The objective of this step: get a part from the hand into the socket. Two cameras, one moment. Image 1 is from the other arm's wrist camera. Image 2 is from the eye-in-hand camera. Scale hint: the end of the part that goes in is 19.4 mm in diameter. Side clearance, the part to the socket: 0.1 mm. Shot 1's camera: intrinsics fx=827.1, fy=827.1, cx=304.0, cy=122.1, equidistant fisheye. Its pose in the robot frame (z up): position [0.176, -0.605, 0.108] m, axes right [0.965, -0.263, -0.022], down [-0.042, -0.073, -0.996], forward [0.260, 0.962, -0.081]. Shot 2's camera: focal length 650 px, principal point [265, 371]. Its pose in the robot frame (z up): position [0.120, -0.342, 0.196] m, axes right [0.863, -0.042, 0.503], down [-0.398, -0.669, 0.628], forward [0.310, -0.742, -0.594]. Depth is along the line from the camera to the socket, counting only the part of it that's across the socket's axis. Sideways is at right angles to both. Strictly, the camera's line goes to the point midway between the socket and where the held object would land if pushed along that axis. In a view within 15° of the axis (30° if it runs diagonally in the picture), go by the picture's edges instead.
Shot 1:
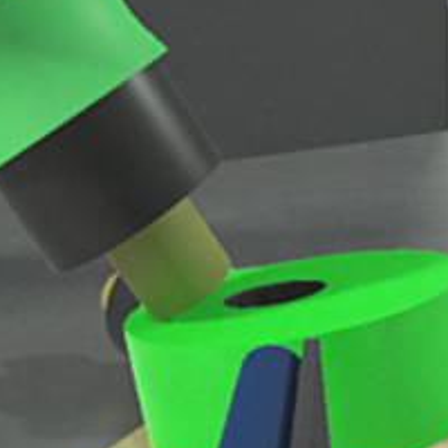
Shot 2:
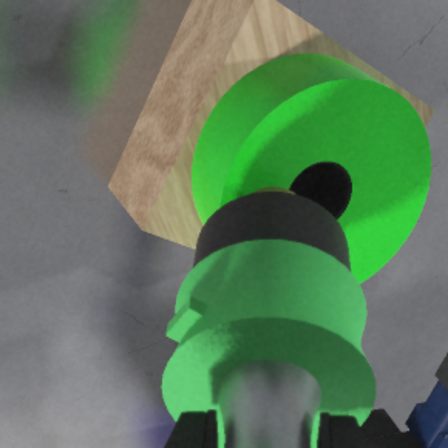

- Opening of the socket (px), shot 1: [274, 293]
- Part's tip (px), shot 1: [191, 290]
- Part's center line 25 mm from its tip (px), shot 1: [119, 187]
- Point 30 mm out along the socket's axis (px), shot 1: [247, 146]
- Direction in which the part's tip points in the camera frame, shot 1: [0.53, 0.83, 0.19]
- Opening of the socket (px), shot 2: [319, 197]
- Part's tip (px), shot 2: [273, 215]
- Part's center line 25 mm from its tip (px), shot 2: [271, 272]
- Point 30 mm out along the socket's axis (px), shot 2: [370, 246]
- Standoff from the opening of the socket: 4.0 mm
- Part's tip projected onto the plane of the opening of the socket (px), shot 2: [267, 209]
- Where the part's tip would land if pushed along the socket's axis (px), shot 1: [195, 309]
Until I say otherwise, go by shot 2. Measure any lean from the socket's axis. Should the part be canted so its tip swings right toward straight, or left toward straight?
Left
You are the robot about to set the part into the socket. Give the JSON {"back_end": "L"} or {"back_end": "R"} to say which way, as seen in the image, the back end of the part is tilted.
{"back_end": "L"}
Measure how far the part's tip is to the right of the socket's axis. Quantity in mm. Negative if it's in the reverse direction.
-12.7
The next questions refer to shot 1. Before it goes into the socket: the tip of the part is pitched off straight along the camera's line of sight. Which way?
Away from the lens
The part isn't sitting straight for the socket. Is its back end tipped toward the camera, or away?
Toward
